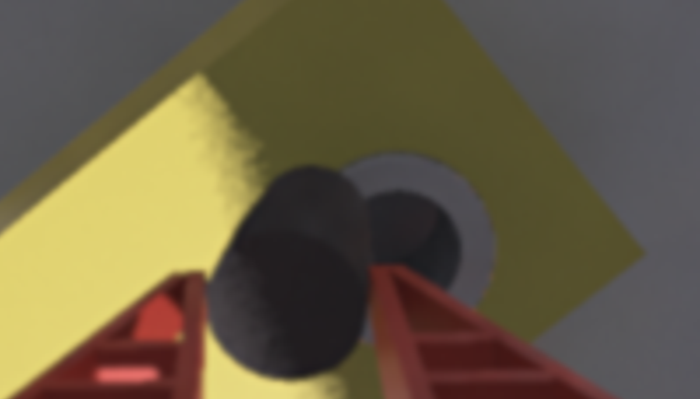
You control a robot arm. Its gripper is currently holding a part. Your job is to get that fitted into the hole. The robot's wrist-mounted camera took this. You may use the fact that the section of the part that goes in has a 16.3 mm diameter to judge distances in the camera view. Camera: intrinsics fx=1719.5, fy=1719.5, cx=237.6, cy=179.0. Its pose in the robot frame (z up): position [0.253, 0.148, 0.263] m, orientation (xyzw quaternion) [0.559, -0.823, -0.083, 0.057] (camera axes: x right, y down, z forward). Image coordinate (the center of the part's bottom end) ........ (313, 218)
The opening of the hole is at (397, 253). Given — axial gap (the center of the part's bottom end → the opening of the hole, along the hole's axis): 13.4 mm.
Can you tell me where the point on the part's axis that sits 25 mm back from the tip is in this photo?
(287, 298)
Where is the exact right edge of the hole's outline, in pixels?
(462, 253)
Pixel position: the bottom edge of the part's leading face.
(313, 270)
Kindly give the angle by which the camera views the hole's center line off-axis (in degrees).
15 degrees
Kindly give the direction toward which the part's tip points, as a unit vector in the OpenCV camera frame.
[0.15, -0.32, 0.94]
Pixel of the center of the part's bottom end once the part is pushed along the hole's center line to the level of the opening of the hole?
(308, 194)
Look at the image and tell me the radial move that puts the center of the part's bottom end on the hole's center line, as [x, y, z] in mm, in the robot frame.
[-11.4, -7.8, 0.0]
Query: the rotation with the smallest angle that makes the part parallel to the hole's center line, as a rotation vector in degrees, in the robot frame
[11, 4, 0]
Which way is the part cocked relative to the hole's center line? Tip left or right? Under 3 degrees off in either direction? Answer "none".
Right
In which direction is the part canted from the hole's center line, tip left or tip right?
Right
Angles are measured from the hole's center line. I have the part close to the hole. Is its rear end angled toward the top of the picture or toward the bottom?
Bottom
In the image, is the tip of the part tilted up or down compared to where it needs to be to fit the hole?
up
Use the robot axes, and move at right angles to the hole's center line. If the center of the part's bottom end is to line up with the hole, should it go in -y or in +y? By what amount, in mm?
-y, 8 mm
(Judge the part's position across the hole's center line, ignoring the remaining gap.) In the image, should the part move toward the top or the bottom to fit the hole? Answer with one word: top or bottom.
bottom
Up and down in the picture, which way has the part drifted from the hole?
Up
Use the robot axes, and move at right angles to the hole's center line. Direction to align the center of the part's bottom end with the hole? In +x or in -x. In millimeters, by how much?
-x, 11 mm
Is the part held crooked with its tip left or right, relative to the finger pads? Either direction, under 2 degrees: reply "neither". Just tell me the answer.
Right
